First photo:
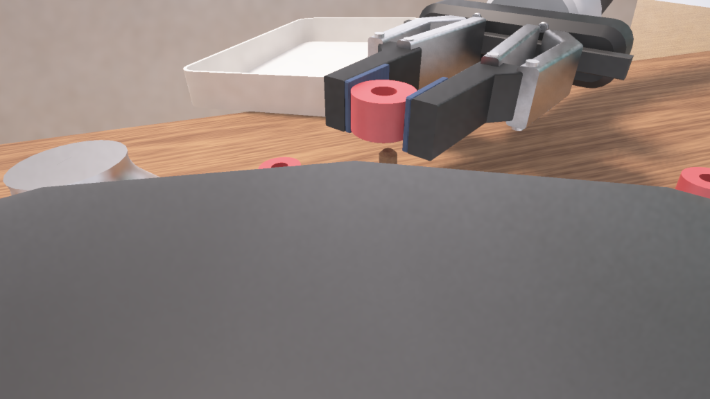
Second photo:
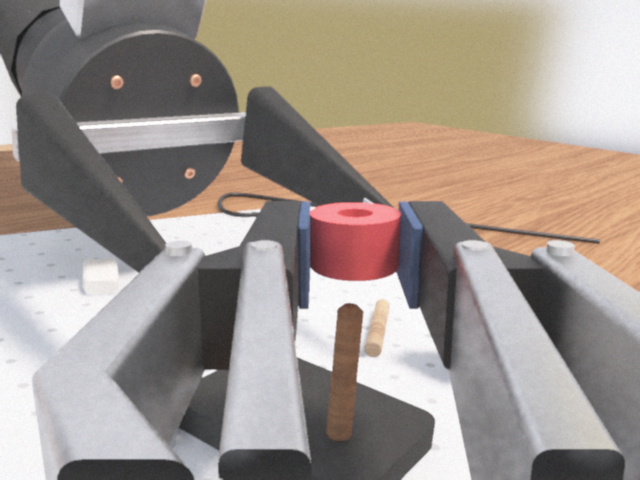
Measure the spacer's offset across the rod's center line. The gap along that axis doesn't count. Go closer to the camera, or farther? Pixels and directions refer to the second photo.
Closer.
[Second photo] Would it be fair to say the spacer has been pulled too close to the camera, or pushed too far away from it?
pushed
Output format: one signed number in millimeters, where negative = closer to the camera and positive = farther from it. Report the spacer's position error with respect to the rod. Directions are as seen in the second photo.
3.1
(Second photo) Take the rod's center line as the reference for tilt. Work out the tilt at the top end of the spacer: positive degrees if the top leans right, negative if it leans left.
-4°
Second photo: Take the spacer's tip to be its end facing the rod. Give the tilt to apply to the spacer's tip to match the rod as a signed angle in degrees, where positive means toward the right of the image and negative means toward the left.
-4°
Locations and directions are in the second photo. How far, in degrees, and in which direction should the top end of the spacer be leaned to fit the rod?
4° to the right
